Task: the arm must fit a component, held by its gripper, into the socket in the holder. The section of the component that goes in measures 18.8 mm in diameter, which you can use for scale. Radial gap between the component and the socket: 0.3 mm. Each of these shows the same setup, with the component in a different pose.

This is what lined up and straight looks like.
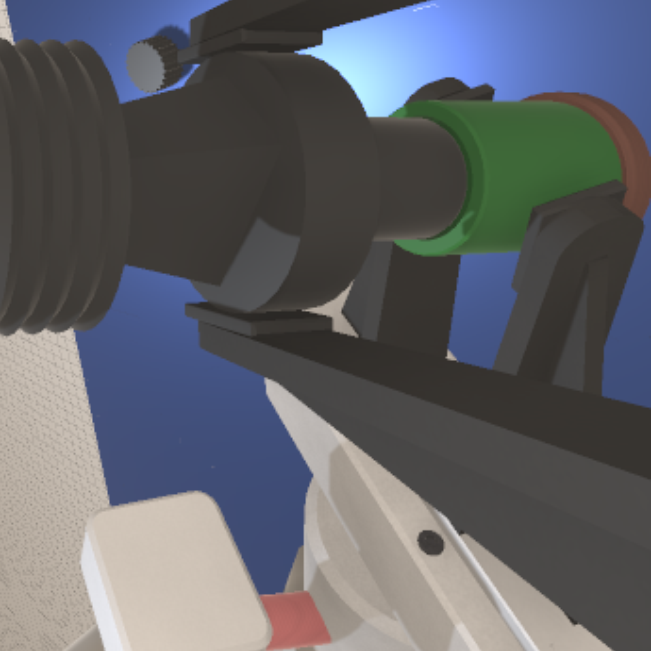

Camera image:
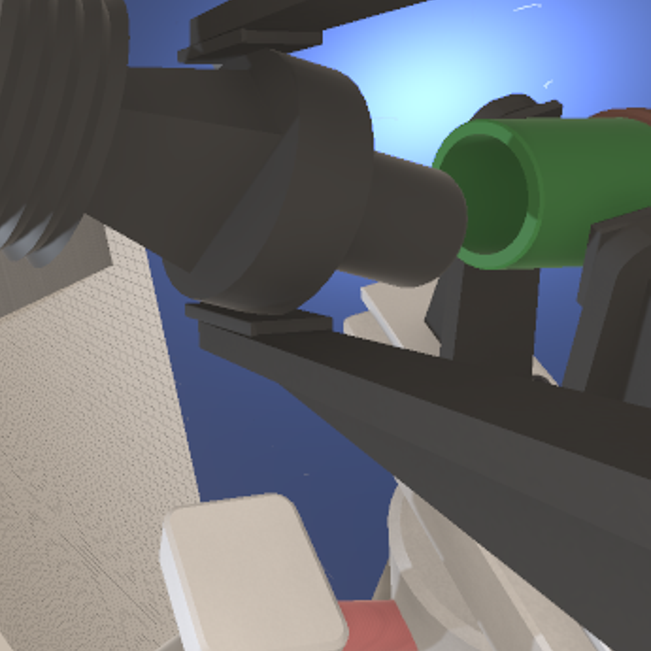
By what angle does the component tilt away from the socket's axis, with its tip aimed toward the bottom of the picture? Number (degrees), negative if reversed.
16

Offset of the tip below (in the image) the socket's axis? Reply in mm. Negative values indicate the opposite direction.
5.1
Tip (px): (419, 228)
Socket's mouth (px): (478, 194)
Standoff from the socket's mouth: 13.5 mm

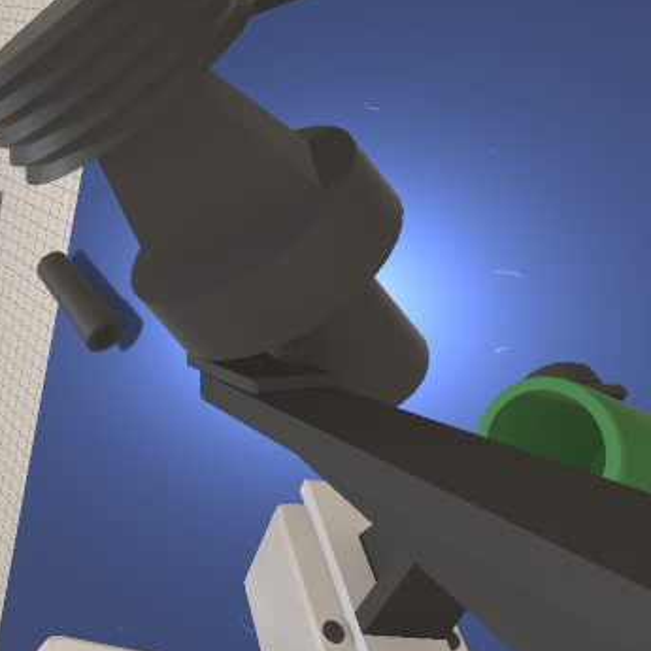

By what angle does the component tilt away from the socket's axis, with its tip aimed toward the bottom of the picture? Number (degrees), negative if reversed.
26

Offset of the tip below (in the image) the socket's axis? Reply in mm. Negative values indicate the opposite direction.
-1.2
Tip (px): (370, 374)
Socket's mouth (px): (541, 450)
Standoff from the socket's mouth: 32.8 mm

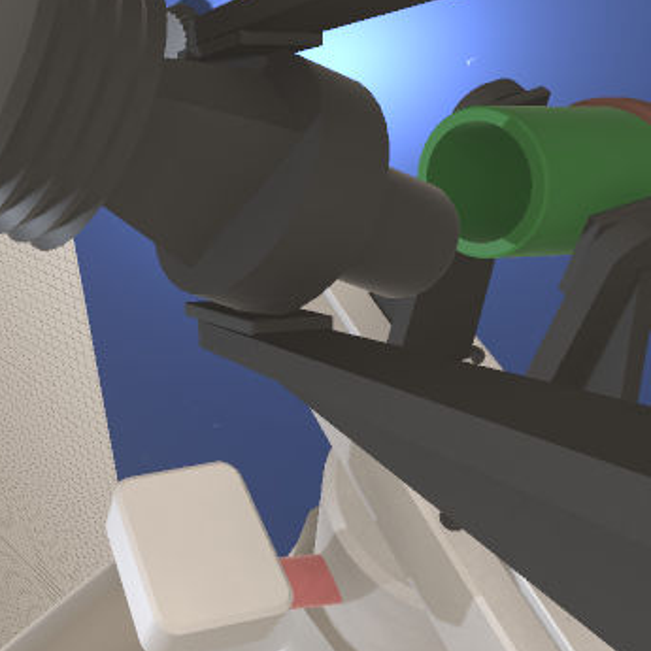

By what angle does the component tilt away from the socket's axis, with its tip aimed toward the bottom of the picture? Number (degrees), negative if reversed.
20

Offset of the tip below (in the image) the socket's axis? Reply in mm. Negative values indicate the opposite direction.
8.9
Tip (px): (407, 241)
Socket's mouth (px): (475, 181)
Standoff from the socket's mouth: 11.9 mm

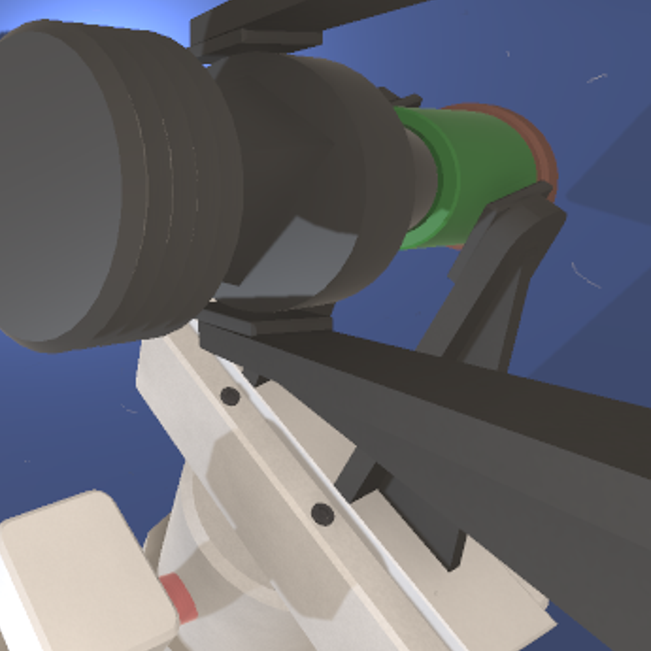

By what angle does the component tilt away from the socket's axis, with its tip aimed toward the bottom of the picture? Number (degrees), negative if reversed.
0

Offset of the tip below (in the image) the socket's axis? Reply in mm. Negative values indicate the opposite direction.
0.1
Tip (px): (383, 178)
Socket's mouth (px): (383, 178)
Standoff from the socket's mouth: 0.2 mm

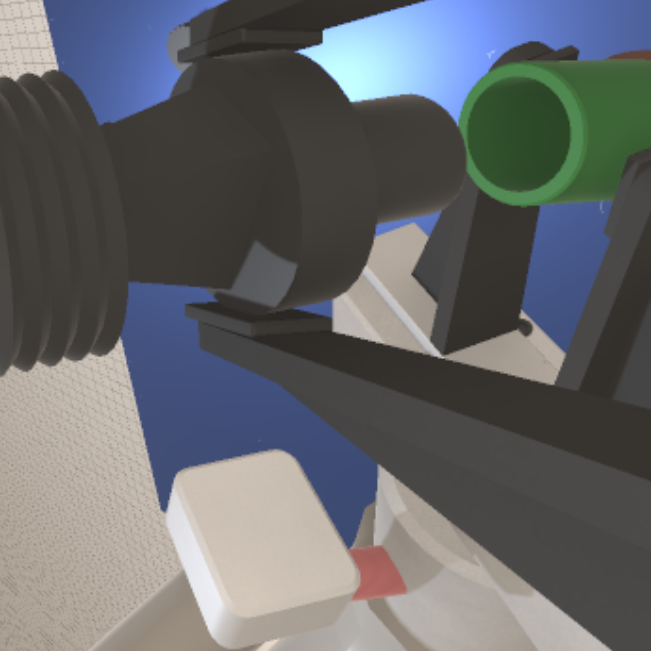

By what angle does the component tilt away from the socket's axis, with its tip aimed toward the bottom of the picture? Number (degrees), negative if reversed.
-6

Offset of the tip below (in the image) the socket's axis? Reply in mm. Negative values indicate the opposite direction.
2.4
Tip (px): (418, 153)
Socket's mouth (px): (515, 134)
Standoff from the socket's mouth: 23.4 mm

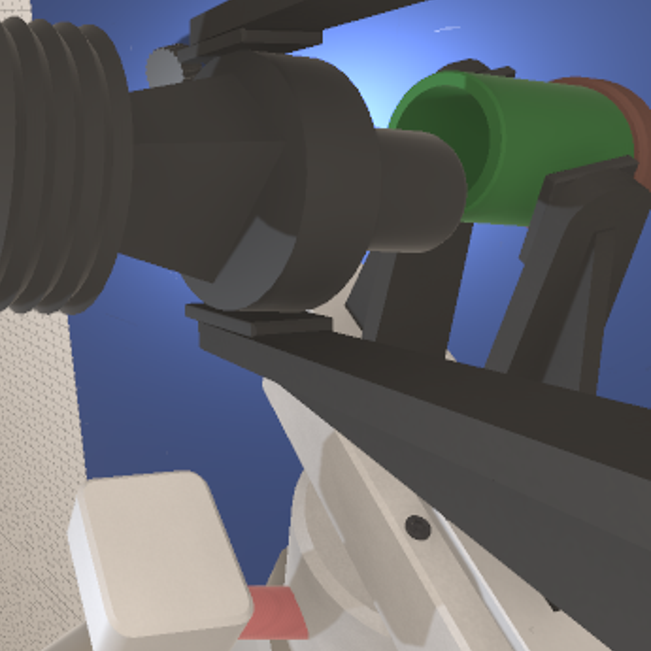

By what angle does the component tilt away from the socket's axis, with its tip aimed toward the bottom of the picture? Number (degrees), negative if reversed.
-1

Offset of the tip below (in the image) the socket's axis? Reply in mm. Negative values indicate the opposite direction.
7.7
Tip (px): (418, 192)
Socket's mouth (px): (437, 145)
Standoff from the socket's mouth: 5.7 mm

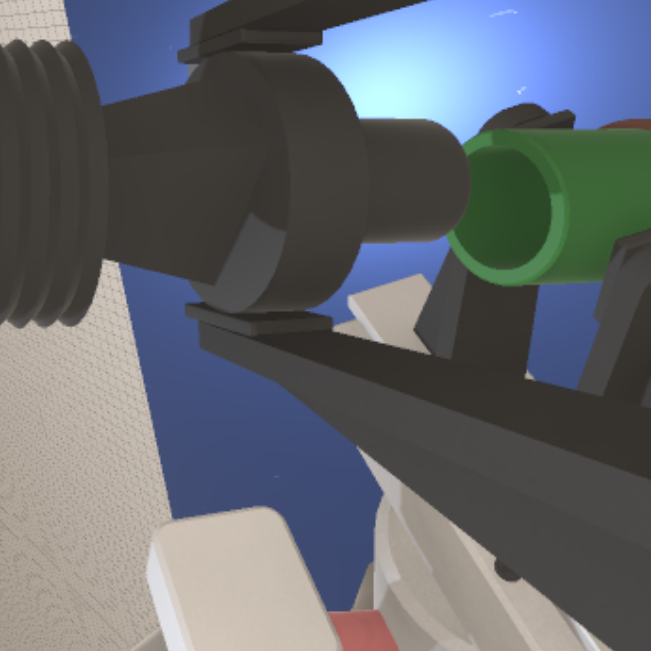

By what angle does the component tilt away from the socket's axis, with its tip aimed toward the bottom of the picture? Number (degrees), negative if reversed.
1

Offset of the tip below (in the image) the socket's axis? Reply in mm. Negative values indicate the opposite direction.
-4.4
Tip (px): (424, 180)
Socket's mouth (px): (495, 207)
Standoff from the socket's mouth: 12.1 mm
